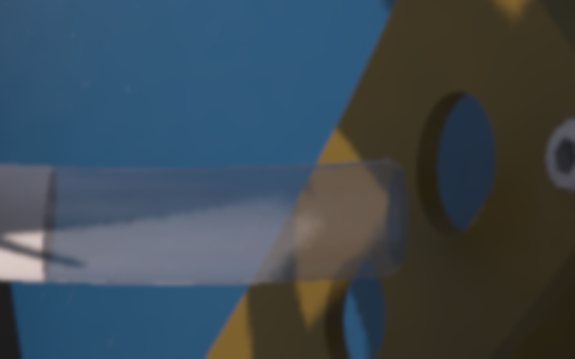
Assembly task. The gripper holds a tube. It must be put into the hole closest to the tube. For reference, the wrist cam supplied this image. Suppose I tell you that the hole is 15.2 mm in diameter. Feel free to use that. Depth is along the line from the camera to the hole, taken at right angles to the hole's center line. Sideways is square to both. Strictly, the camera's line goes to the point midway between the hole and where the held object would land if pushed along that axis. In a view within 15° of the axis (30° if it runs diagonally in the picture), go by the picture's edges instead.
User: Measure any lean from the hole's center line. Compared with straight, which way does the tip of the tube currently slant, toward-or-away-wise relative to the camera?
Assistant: Toward the camera

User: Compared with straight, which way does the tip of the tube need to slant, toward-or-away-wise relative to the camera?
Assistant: Away from the camera

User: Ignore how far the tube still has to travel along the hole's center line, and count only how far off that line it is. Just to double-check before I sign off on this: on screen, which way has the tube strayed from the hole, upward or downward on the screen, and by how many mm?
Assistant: Downward, 5.2 mm

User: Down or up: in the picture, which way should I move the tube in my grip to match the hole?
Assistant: up

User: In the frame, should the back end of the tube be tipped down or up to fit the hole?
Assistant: up
